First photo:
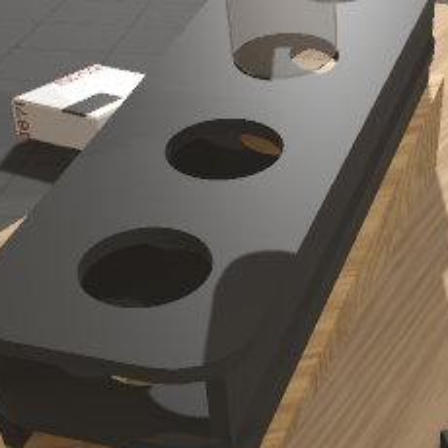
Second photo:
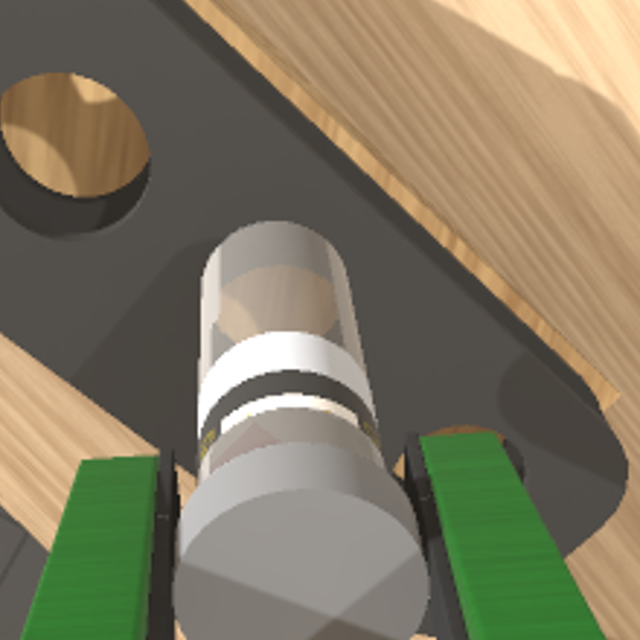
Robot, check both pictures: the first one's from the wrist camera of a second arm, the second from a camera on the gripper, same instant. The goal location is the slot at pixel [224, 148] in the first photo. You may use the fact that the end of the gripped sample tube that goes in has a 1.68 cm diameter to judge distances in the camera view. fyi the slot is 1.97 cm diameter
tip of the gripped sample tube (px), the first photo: (284, 55)
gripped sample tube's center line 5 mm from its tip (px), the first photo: (282, 23)
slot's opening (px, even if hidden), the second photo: (279, 338)
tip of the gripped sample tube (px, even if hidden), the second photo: (275, 287)
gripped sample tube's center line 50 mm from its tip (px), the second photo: (296, 536)
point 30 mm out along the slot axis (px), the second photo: (289, 452)
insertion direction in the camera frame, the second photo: [-0.09, -0.55, 0.83]
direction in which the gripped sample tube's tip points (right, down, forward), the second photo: [-0.09, -0.58, 0.81]
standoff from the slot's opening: 12 mm
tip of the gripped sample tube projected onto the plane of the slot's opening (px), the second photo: (271, 250)
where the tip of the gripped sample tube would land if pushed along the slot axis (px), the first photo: (286, 128)

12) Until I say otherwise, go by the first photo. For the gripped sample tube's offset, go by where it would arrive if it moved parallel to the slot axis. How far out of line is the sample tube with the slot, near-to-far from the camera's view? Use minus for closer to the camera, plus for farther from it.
+5 mm

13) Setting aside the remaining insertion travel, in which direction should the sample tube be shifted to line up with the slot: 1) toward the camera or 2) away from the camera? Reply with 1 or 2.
1

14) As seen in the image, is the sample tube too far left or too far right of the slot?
Too far right

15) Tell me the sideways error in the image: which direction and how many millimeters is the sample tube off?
Right, 11 mm

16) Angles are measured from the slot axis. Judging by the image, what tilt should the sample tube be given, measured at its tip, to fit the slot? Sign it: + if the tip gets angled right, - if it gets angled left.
-2°

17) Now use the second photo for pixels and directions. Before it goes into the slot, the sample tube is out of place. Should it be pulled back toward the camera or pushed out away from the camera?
Pushed out
